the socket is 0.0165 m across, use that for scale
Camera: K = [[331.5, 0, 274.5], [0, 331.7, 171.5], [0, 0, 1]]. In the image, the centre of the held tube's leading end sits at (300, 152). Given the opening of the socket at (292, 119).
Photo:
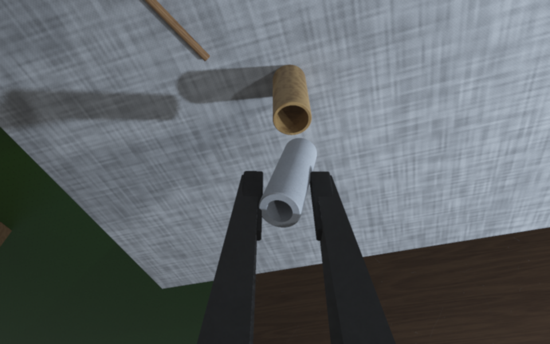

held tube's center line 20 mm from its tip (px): (293, 173)
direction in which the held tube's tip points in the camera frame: [0.23, -0.50, 0.83]
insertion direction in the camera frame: [0.00, -0.67, 0.75]
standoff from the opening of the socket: 14.2 mm
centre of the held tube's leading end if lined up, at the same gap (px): (293, 136)
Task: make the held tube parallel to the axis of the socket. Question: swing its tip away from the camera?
no
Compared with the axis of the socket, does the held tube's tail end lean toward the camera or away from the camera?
toward
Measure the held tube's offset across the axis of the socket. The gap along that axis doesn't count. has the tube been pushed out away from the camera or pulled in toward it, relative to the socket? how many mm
pushed out away from the camera, 10.5 mm
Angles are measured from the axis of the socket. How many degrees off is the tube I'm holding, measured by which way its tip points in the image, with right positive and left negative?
12°
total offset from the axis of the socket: 10.8 mm
